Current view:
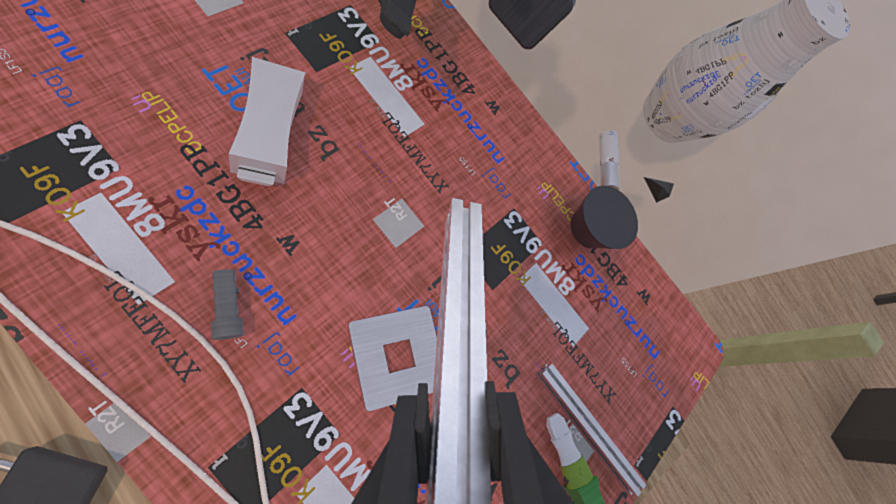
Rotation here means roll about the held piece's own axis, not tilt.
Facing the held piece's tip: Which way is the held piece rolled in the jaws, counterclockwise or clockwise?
counterclockwise
